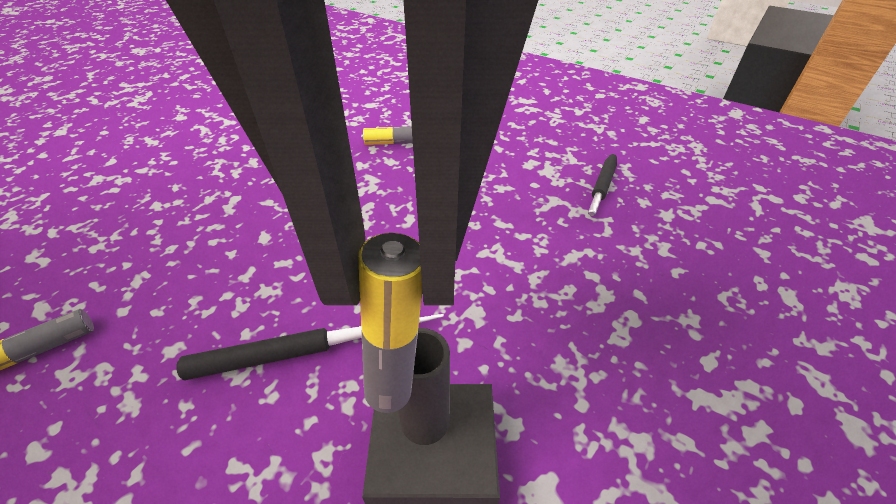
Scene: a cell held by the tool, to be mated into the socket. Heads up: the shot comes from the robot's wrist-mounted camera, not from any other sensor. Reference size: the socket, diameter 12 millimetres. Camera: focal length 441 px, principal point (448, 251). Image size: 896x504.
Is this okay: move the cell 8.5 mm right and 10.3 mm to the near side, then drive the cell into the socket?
Not yet. That move goes the wrong way. Tilt the cell's tail end 6° left, pivoting on its tip. Move the cell 8.5 mm right and 10.3 mm to the far side. Then guide it straight in.
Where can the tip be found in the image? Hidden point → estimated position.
(387, 391)
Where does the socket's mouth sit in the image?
(419, 352)
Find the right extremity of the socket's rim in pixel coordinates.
(443, 348)
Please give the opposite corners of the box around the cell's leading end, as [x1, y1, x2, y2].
[365, 371, 410, 412]
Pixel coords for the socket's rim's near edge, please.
(423, 373)
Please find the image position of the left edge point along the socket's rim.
(395, 356)
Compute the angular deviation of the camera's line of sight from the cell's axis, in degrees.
28°
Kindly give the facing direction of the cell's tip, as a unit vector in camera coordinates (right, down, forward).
[-0.11, 0.71, 0.70]
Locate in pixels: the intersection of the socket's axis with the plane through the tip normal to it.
(419, 346)
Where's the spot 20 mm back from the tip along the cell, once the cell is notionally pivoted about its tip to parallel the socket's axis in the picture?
(377, 340)
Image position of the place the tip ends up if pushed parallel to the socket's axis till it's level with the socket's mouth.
(388, 396)
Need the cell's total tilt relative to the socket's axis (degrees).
6°
